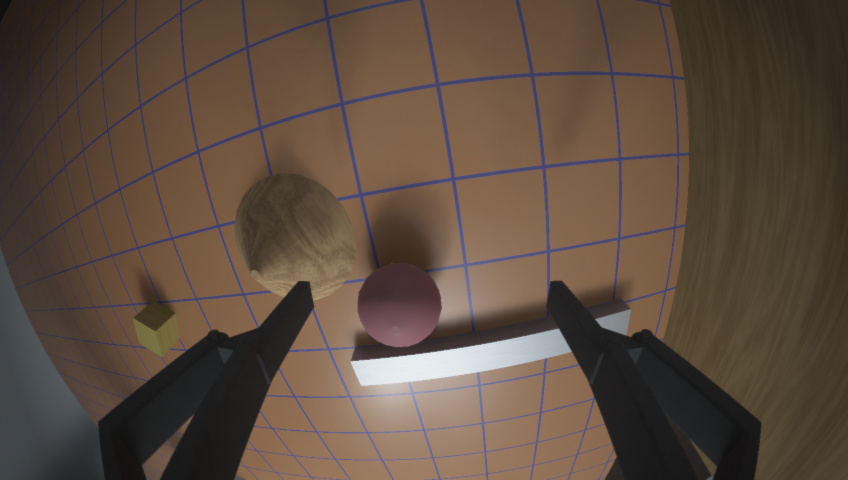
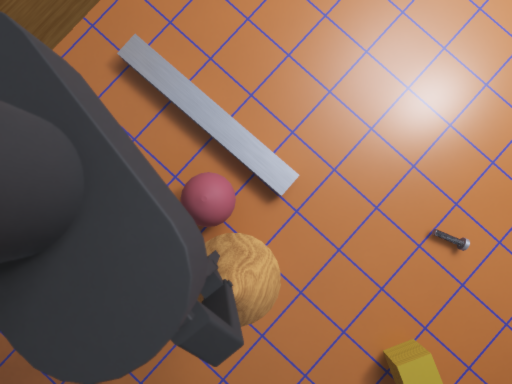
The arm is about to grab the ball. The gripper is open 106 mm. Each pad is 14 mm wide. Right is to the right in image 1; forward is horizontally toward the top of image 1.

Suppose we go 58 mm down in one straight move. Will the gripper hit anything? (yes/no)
yes
